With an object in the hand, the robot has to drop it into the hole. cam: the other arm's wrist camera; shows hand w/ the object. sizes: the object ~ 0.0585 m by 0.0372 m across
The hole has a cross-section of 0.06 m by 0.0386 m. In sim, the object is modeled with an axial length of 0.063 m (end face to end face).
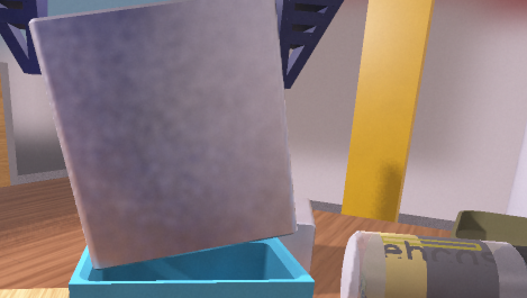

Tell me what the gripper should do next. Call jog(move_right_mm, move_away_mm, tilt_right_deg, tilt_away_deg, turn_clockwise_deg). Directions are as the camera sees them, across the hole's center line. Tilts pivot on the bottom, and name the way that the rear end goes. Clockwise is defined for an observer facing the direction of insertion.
jog(-0.5, -0.2, 11, 2, 0)
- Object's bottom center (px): (193, 233)
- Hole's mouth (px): (190, 254)
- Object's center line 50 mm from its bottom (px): (163, 65)
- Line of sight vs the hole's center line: 71 deg
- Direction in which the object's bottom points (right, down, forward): [0.14, 0.93, 0.34]
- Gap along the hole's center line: 7 mm
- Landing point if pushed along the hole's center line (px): (192, 254)
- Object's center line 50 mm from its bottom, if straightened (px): (198, 63)
